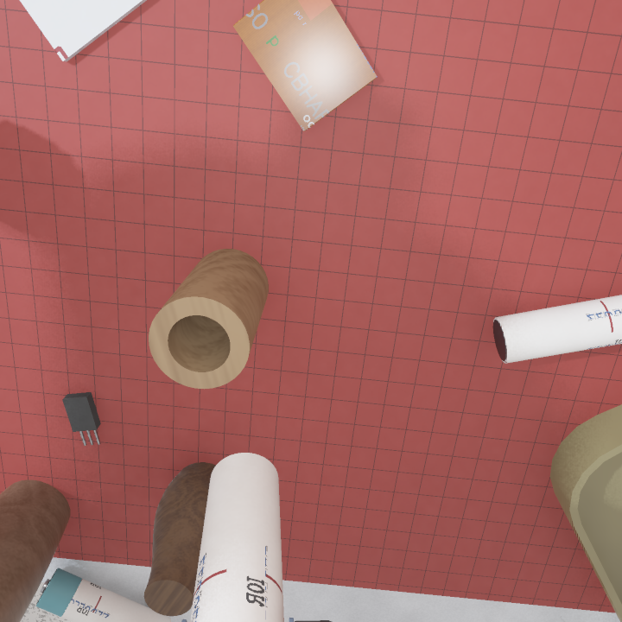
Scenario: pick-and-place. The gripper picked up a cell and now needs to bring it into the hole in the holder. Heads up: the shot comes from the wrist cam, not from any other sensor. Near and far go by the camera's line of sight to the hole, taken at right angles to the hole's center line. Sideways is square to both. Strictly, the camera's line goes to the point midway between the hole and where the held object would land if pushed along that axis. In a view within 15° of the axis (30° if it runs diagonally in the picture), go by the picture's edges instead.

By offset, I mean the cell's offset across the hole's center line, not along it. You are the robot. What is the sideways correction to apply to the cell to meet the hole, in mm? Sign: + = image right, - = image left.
-20 mm

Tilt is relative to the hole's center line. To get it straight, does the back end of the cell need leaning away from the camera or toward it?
Away from the camera

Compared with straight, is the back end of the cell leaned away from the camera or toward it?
Toward the camera

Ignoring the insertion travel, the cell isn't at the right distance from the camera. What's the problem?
It's too far from the camera.

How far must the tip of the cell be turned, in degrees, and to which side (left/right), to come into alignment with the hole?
6 degrees, right
